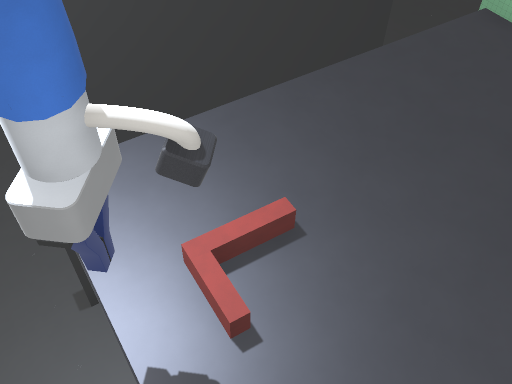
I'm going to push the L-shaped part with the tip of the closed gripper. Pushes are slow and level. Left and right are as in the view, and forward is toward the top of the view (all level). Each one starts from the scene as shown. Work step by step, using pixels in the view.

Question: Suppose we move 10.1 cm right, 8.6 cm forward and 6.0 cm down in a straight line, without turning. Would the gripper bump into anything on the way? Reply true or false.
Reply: Path of the gripper's tip: (101, 260) to (229, 224)
Height above the table: 11.7 cm to 5.6 cm
Nothing is in the way.
Answer: false

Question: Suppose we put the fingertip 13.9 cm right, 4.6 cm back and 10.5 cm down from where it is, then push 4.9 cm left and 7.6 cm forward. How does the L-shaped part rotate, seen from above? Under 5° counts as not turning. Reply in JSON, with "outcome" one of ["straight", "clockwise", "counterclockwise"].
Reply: Center of mass: (233, 256)
Path: (266, 367) to (217, 294)
Looking along the push, its line passes 3.5 cm left of the center of mass.
Pushing on the left turns it clockwise.
Answer: {"outcome": "clockwise"}

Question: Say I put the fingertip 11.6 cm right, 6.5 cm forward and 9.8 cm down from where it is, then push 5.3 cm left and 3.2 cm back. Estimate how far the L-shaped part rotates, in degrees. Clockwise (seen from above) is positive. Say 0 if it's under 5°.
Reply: Center of mass: (233, 256)
Path: (243, 261) to (190, 288)
Looking along the push, its line passes 1.2 cm left of the center of mass.
Pushing on the left turns it clockwise.
Answer: 14

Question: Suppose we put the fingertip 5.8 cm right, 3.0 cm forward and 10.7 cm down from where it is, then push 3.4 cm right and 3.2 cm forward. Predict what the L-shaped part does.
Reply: Center of mass: (233, 256)
Path: (186, 294) to (220, 268)
Looking along the push, its line passes 0.1 cm left of the center of mass.
That leaves almost no lever to turn it.
Answer: It slides along with almost no turn.

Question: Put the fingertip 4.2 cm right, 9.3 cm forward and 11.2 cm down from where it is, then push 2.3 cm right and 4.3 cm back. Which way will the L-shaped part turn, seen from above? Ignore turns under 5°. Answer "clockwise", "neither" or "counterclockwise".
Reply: Center of mass: (233, 256)
Path: (177, 247) to (195, 280)
Looking along the push, its line passes 4.5 cm right of the center of mass.
Pushing on the right turns it counterclockwise.
Answer: counterclockwise

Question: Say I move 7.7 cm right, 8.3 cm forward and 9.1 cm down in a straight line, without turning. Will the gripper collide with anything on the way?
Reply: Path of the gripper's tip: (101, 260) to (207, 244)
Height above the table: 11.7 cm to 2.6 cm
After 13.4 cm, a finger hits the L-shaped part at (198, 236).
Answer: Yes
